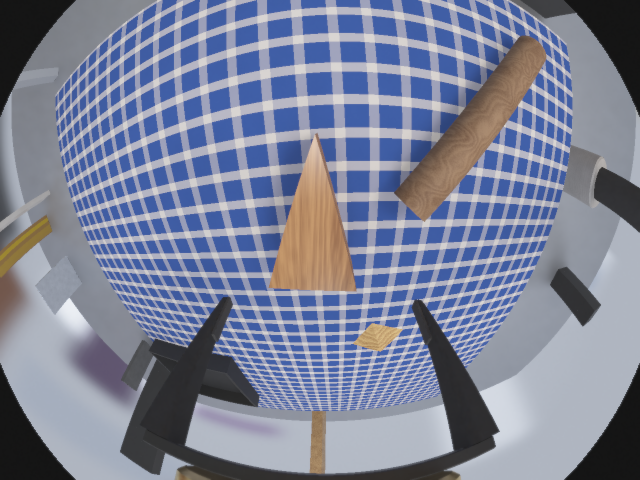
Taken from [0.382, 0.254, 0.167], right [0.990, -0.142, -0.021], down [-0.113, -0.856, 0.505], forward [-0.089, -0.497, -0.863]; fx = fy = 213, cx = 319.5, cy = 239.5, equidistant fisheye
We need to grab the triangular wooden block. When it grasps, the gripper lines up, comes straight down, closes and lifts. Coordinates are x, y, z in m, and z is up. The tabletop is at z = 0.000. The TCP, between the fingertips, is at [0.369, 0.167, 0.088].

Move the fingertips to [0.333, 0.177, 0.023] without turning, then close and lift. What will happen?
A finger hits the triangular wooden block on the way in.
